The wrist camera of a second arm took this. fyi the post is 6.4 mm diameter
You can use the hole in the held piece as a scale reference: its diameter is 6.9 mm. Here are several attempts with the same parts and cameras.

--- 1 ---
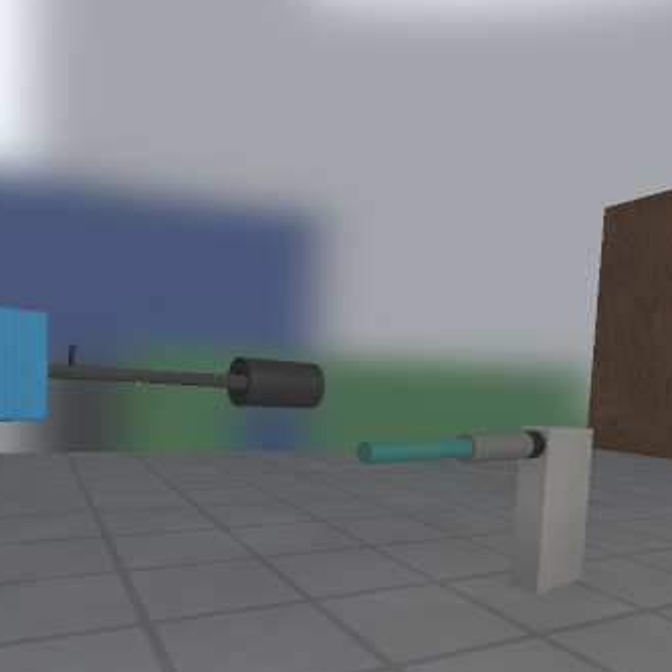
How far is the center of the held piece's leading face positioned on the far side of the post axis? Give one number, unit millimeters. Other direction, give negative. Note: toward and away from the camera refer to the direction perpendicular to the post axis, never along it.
4
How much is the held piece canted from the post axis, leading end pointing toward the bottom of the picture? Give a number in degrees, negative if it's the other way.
1
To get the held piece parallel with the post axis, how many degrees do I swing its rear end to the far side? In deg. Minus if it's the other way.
-4
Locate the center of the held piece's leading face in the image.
[312, 386]

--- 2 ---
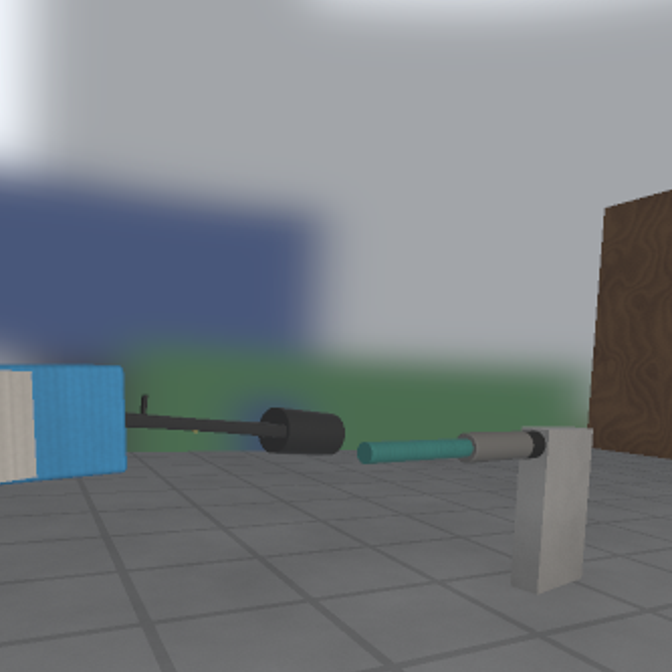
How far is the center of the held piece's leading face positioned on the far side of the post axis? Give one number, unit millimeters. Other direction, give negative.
11
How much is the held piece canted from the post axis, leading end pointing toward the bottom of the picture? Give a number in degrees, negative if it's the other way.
4
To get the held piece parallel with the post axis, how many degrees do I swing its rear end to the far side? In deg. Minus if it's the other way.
8
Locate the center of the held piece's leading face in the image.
[329, 434]

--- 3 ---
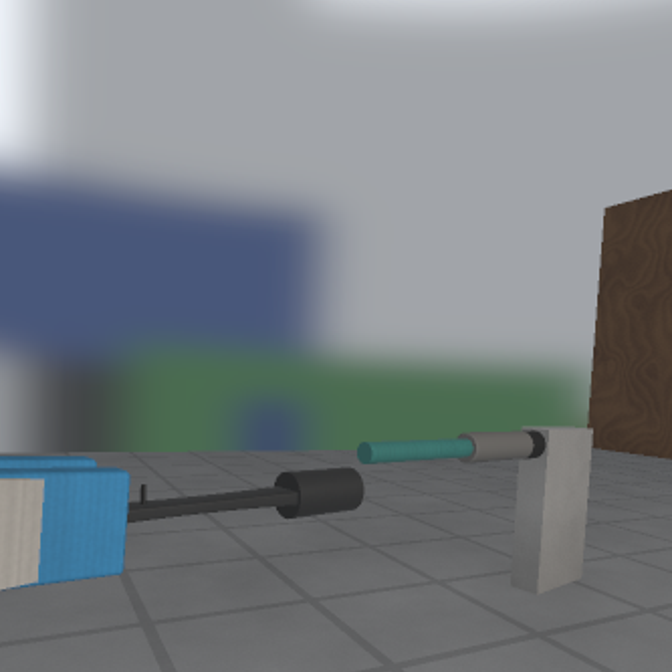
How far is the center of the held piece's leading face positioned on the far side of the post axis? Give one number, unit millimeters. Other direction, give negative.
4
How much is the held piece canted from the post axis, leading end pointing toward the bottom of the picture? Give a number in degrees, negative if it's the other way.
0
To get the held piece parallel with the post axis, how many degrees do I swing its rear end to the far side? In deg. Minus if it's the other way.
0
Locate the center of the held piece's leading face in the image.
[350, 488]

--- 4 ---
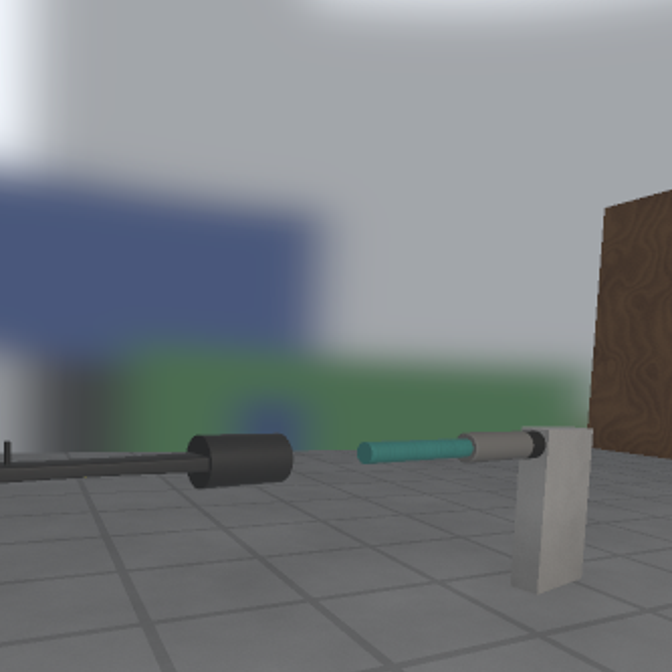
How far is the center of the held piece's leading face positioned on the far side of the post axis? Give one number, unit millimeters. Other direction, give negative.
0
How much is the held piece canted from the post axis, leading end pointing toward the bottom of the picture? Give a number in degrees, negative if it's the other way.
0
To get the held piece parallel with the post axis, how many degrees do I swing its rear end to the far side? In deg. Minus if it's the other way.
0
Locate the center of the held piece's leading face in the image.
[279, 457]

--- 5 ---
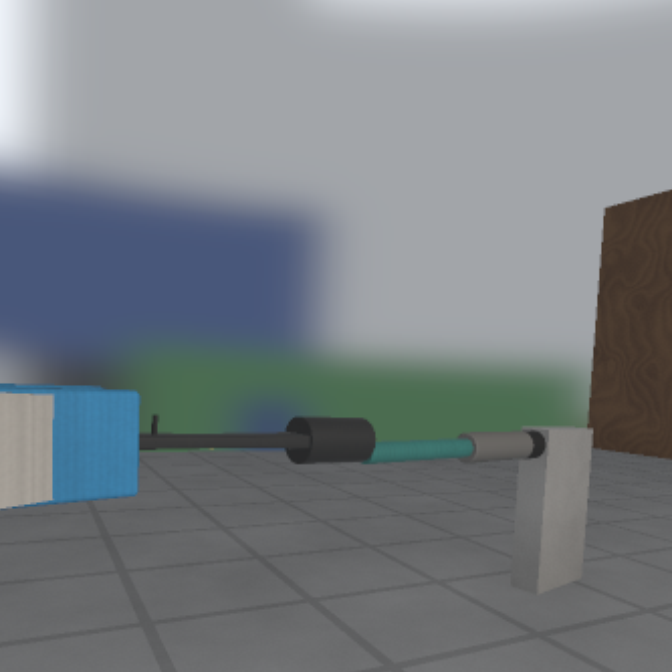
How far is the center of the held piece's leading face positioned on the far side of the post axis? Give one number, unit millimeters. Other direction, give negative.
-1
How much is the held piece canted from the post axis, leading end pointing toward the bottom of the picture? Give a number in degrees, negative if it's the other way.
1
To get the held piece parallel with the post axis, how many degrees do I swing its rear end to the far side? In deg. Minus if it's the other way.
0
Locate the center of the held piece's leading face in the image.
[361, 439]

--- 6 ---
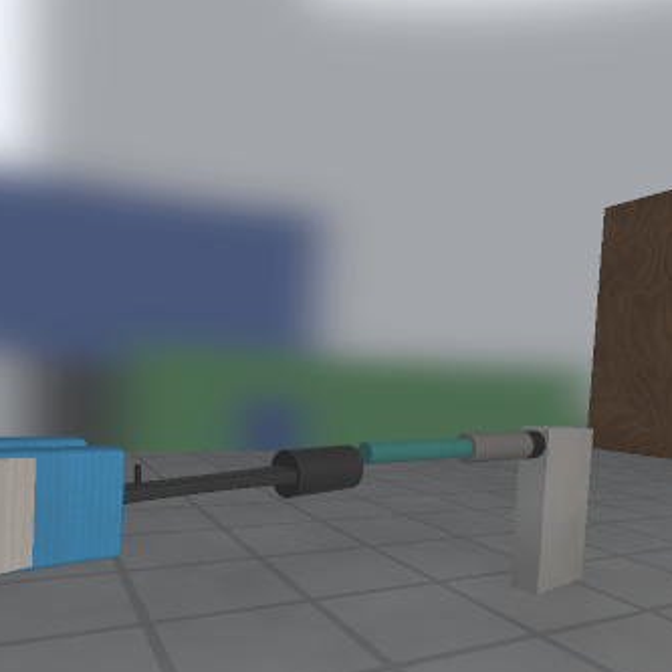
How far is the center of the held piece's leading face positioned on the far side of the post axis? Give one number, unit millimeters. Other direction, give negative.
1
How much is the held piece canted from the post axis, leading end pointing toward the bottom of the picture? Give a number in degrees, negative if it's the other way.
-2
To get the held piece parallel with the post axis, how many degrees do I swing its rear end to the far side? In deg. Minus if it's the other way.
1
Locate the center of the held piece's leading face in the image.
[348, 466]

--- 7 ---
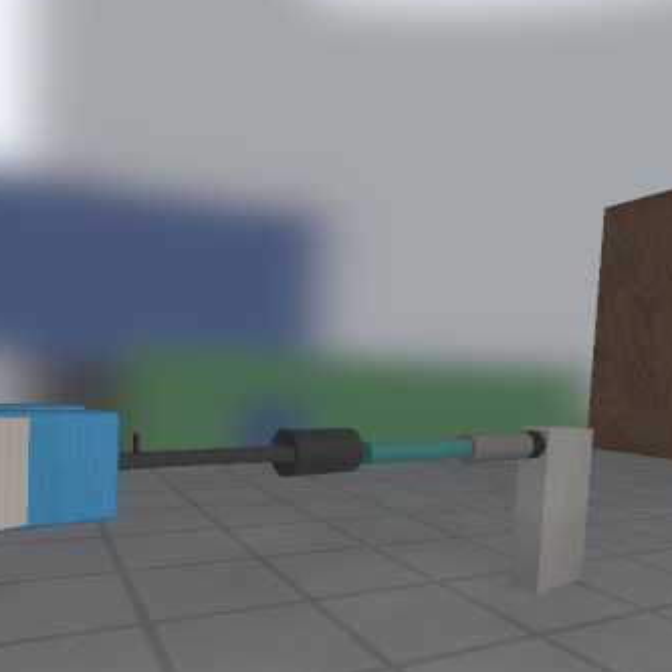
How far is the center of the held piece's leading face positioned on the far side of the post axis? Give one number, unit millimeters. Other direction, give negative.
1
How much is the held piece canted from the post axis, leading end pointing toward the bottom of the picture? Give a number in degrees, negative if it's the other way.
0
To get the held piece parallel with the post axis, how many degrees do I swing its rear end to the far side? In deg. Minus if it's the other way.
0
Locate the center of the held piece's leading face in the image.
[349, 449]

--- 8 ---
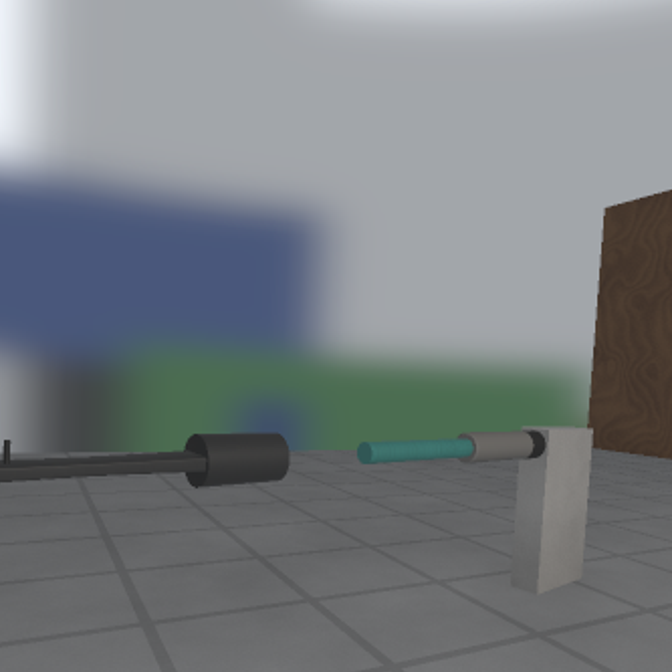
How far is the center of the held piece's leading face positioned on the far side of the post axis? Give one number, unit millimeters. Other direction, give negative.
2
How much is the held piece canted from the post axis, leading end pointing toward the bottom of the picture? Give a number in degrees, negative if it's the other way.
0
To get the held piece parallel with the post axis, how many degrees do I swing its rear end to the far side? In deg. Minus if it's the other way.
0
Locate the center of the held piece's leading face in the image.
[276, 456]
